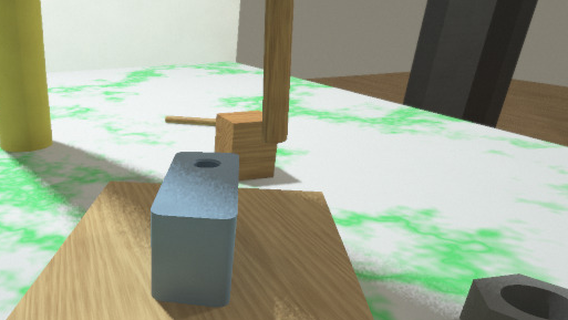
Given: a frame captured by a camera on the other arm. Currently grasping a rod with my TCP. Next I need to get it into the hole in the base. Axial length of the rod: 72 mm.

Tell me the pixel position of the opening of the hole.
(205,163)
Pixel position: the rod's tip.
(274,140)
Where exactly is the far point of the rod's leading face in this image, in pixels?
(273,138)
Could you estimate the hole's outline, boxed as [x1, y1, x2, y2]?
[193, 159, 218, 167]
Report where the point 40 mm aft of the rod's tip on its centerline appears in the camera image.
(278,20)
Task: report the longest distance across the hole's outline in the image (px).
26 px
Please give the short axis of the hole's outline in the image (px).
8 px
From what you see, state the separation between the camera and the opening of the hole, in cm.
20.8 cm
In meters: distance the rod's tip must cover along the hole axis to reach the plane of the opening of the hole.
0.0181 m
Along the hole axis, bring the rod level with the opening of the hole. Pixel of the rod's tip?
(268,187)
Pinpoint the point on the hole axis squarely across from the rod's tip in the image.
(208,122)
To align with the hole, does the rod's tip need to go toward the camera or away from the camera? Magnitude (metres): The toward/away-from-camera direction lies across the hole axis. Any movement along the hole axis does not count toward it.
Away, 0.0263 m
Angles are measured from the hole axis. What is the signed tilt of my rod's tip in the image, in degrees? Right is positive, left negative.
4°
